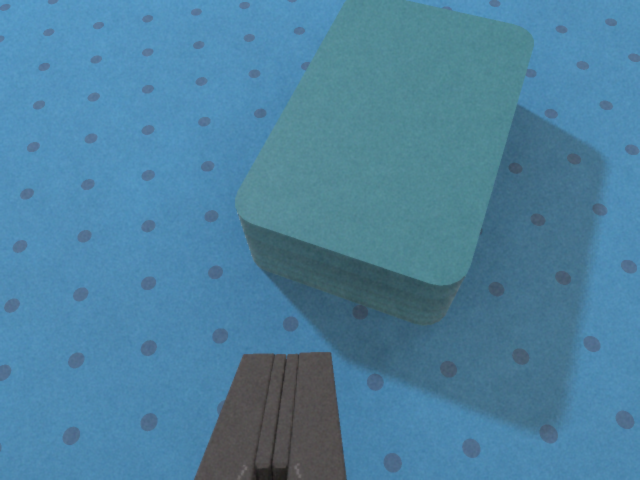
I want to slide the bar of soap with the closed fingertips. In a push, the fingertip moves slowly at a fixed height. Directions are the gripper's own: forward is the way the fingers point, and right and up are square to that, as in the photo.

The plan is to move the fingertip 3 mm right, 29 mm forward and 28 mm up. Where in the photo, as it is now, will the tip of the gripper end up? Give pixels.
(301, 220)

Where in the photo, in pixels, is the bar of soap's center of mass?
(392, 144)

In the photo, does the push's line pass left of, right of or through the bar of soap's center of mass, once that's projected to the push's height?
Left of it

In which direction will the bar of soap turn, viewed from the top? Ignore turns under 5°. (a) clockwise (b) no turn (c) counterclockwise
a
